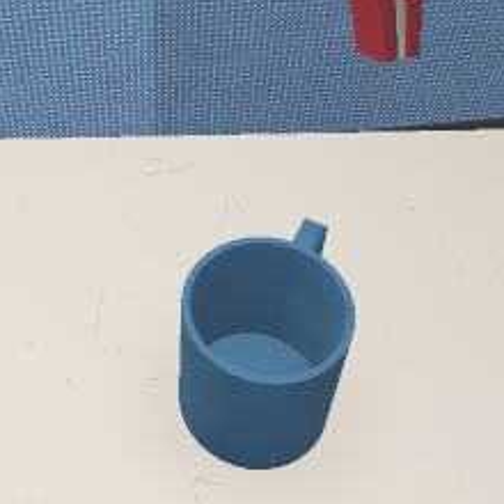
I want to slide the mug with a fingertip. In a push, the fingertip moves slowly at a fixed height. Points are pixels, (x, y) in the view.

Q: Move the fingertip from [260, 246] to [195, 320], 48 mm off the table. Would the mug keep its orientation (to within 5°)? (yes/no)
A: no
